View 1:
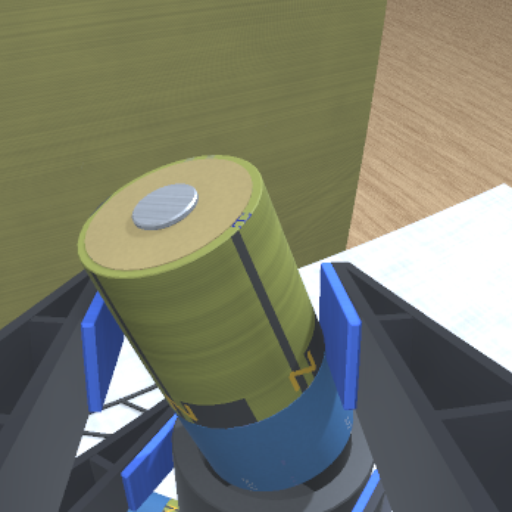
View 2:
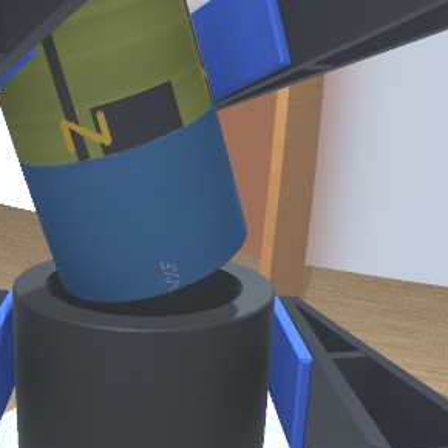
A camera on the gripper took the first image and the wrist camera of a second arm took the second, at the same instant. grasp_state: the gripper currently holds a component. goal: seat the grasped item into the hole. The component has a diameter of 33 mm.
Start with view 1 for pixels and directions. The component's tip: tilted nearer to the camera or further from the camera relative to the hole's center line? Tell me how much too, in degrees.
2° further
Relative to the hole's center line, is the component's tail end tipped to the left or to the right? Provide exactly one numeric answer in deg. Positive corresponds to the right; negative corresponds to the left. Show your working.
Tip at (278, 428)
50 mm back along its center line: (191, 259)
If it were straight, that would be at (290, 247)
The difference has a component of 99.2 px to the left
At about 5.88 px/mm, that's 99.2 / 5.88 = 16.9 mm
Its tail end leans asin(16.9 / 50) = 20° that way, so its tip points to the right
Answer: -20
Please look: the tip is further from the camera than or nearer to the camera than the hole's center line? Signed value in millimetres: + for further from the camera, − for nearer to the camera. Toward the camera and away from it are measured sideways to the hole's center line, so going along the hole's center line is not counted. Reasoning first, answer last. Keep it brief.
View 1: tip at (278, 428), hole at (274, 436)
View 2: tip at (153, 252), hole at (144, 283)
Let g be the gap along the axis, d the offset away from view 1's camera, and s the offset to the right in view 1
s ≈ 0.7 mm
In view 1 it looks 1.9 mm out along the axis: 0.6 g + 0.8 d = 1.9
In view 2 it looks 5.3 mm out along the axis: 0.95 g + 0.27 d + 0.13 s = 5.3
Solving: g = 6.1 mm, d = -2.2 mm
Answer: -2.2
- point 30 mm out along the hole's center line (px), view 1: (280, 345)
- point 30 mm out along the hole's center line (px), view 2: (147, 112)
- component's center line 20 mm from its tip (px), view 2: (120, 144)
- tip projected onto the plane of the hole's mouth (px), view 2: (152, 286)
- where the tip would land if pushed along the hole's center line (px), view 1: (277, 444)
